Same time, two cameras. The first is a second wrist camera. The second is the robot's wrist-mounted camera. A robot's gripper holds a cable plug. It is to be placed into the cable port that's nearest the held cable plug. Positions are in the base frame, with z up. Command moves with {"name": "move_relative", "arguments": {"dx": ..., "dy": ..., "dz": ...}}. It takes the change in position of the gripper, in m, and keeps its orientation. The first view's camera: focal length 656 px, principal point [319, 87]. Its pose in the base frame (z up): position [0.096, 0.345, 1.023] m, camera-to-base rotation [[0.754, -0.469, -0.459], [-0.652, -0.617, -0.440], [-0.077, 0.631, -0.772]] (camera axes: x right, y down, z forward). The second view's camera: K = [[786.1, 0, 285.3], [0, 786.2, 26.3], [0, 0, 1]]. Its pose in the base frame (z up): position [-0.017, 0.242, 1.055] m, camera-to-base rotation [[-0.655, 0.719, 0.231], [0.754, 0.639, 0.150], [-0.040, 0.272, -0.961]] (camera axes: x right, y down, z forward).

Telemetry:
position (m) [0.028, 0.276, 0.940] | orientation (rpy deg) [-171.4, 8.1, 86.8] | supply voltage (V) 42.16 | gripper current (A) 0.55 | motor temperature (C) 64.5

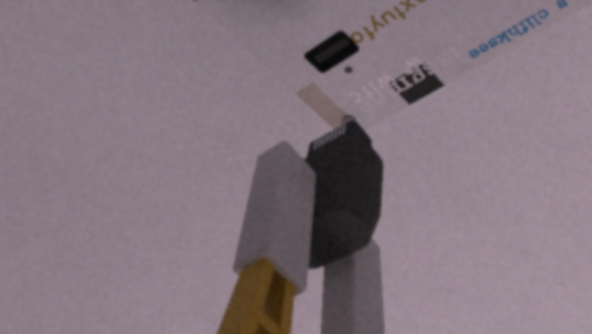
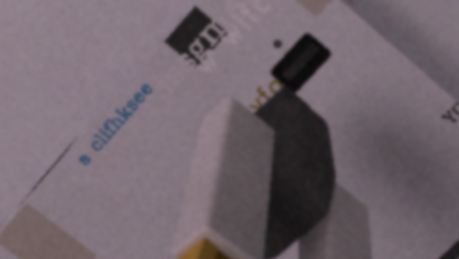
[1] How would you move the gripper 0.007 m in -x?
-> {"name": "move_relative", "arguments": {"dx": -0.007, "dy": 0.000, "dz": 0.000}}
